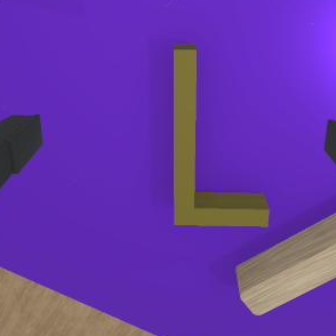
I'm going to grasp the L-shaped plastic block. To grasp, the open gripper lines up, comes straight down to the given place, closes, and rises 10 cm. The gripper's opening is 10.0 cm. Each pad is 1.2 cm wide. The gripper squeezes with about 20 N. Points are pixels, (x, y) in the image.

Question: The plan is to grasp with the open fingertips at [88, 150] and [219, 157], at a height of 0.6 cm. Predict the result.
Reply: It's held firmly, and lifts cleanly.
